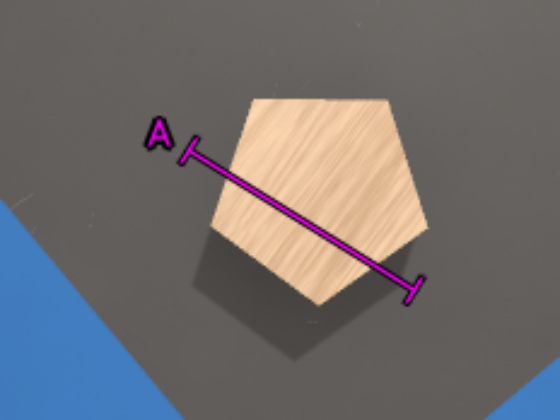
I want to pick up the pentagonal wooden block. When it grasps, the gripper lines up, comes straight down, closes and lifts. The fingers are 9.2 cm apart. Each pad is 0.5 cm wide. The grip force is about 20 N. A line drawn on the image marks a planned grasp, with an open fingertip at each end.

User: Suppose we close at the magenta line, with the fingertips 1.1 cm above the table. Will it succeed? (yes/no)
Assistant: yes
